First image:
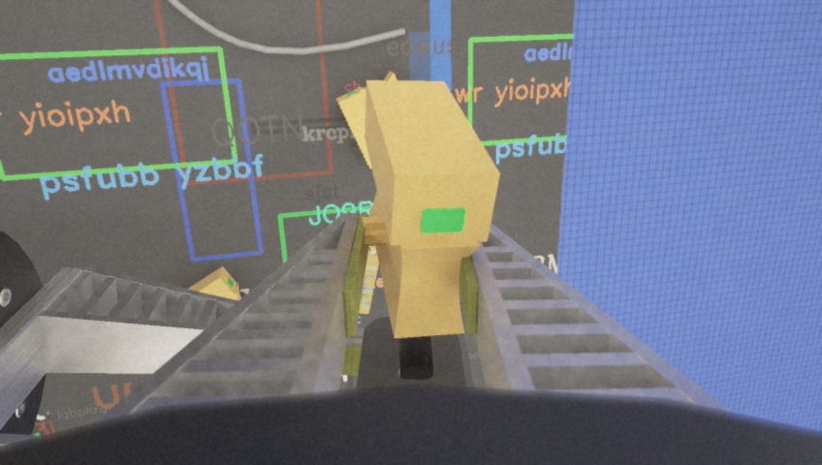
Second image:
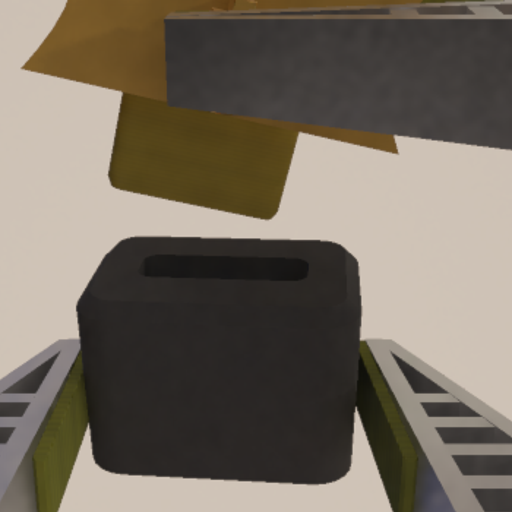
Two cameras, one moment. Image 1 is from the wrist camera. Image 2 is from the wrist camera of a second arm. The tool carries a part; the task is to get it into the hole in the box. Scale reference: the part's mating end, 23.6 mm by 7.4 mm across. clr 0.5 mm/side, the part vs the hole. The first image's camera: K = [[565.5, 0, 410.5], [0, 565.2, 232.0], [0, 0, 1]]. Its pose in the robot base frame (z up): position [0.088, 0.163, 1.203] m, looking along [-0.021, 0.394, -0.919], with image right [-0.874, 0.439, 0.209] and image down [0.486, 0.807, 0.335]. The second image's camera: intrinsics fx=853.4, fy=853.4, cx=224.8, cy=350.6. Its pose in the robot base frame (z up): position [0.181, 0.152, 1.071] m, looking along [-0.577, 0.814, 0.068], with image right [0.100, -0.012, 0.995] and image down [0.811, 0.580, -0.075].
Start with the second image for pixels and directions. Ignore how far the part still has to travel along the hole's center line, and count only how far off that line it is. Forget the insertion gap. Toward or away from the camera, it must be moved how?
Away from the camera
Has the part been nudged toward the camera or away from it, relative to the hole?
Toward it
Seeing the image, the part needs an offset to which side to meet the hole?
The right
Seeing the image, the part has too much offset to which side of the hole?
The left
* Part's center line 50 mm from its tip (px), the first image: [423, 124]
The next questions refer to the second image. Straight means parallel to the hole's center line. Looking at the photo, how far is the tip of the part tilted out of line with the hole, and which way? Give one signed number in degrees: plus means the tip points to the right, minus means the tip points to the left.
-14.2°
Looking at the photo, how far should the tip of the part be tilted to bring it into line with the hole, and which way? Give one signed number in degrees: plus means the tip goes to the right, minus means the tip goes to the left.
14.2°
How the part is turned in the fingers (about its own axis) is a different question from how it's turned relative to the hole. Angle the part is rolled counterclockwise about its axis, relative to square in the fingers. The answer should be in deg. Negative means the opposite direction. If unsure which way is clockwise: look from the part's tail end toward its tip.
9.3
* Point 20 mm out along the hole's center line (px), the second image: [221, 130]
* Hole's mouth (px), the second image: [223, 267]
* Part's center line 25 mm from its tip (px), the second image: [234, 7]
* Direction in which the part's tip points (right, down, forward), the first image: [-0.07, 0.82, 0.57]
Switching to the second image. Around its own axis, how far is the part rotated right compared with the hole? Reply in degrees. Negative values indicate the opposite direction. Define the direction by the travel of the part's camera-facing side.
9.9
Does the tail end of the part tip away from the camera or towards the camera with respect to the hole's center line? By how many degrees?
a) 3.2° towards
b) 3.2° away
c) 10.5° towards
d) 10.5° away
b
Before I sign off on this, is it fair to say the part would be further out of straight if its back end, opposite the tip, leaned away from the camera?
Yes
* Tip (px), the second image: [191, 197]
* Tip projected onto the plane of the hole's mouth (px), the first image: [407, 342]
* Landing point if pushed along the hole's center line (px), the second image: [194, 272]
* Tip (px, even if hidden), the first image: [406, 304]
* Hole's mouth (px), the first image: [415, 350]
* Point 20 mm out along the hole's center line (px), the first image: [414, 280]
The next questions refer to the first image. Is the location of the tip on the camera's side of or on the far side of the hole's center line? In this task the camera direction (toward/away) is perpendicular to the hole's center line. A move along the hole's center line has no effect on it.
Far side
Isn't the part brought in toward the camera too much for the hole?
No
